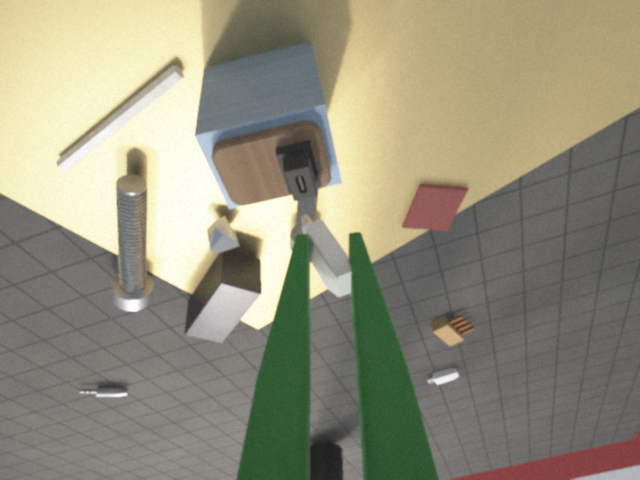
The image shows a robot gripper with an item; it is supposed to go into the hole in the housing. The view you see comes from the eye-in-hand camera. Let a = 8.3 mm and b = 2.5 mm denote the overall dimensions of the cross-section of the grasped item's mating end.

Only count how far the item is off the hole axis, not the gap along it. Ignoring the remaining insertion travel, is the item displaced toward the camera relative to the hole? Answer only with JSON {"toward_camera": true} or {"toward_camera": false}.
{"toward_camera": true}
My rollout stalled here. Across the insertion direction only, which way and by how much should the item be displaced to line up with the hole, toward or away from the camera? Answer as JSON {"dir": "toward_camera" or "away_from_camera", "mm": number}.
{"dir": "away_from_camera", "mm": 2}
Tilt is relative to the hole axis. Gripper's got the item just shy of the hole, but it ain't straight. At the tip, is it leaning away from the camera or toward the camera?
Away
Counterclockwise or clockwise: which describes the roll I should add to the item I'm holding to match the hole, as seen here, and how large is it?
Counterclockwise, 9°.
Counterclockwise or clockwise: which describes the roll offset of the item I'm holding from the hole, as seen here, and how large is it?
Clockwise, 9°.
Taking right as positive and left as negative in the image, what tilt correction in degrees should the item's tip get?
18°
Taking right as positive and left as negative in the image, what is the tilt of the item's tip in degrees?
-18°
